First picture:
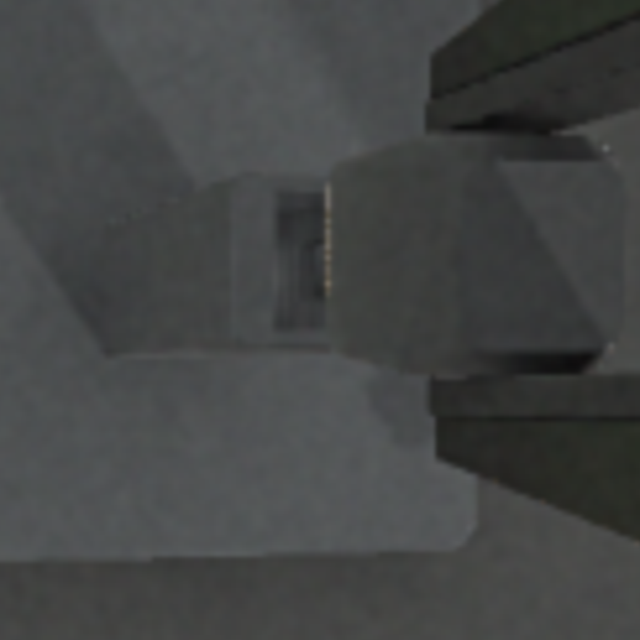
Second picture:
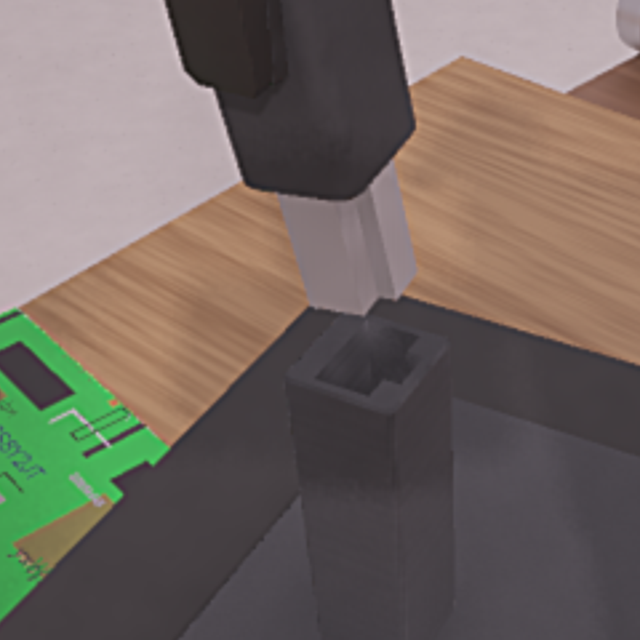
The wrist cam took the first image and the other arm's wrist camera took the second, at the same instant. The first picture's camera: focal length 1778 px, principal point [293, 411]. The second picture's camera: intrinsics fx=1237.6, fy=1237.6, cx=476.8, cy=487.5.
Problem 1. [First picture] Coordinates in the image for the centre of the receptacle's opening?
[312, 261]
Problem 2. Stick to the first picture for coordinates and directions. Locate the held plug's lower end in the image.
[365, 258]
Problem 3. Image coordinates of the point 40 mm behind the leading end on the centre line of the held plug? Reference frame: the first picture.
[536, 256]
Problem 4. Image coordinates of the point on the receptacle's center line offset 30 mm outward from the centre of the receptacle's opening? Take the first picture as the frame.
[458, 230]
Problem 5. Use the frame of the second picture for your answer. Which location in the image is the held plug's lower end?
[363, 280]
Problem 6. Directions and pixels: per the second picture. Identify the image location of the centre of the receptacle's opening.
[368, 356]
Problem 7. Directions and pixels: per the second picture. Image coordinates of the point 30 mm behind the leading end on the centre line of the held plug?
[294, 12]
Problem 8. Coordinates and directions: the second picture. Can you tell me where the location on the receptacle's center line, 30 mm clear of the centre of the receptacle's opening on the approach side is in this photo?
[349, 115]
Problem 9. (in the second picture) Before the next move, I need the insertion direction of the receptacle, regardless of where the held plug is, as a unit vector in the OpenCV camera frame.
[0.00, 0.71, 0.70]
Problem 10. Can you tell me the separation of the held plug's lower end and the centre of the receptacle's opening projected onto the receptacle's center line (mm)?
11.1 mm
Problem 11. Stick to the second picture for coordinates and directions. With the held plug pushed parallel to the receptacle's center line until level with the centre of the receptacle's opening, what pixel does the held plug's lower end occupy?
[369, 360]
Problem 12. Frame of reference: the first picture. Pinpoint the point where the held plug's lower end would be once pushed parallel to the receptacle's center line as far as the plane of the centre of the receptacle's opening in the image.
[317, 267]
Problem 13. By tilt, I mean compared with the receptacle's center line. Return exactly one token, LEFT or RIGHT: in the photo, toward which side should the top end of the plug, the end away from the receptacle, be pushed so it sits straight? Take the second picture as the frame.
RIGHT
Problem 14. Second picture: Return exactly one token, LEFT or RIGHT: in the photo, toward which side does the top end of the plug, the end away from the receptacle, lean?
LEFT
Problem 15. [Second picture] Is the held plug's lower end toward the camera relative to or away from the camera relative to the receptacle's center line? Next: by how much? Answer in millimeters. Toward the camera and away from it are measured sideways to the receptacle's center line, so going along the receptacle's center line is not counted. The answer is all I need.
Toward, 0.7 mm
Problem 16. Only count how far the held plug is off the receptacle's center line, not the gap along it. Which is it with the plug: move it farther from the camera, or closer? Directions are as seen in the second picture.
Move it farther from the camera, 0.7 mm.
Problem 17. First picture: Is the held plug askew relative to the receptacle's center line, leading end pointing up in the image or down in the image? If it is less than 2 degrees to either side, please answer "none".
Up
